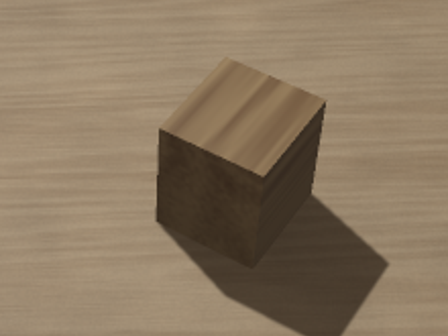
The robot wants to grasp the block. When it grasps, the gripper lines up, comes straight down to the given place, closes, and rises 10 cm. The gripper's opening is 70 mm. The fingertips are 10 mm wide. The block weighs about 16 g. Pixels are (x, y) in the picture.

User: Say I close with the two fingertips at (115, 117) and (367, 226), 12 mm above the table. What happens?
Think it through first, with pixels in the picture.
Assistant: Way in: clear.
The fingers overlap it by 20 mm from their tips.
Width at the pads: 27 mm
Once gripped, the pads press on it head-on.
Weight: about 16 g
Center of mass: (239, 162), 1 mm horizontally from the middle of where it's gripped
The pads can hold that.
Answer: It's held firmly, and lifts cleanly.
